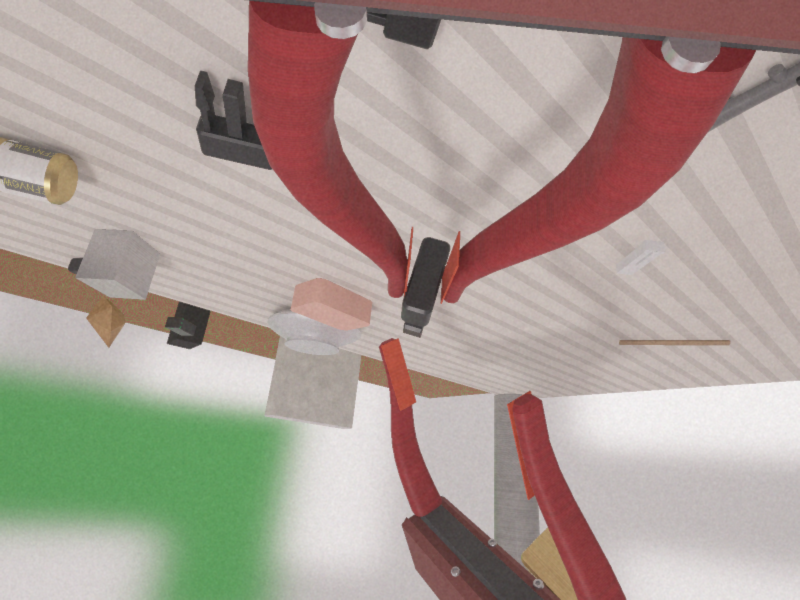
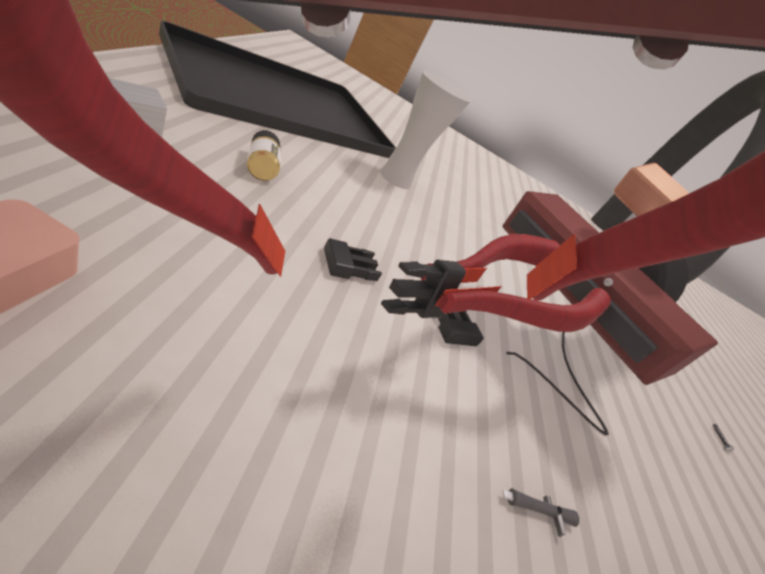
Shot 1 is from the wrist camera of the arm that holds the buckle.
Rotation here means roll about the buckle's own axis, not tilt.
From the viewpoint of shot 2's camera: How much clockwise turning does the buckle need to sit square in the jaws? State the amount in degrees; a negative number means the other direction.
12
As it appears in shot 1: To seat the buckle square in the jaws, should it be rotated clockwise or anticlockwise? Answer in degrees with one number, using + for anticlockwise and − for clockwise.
12
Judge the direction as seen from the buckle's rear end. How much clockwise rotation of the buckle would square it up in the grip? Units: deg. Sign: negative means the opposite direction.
-12
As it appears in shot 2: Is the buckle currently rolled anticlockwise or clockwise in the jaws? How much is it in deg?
12° anticlockwise
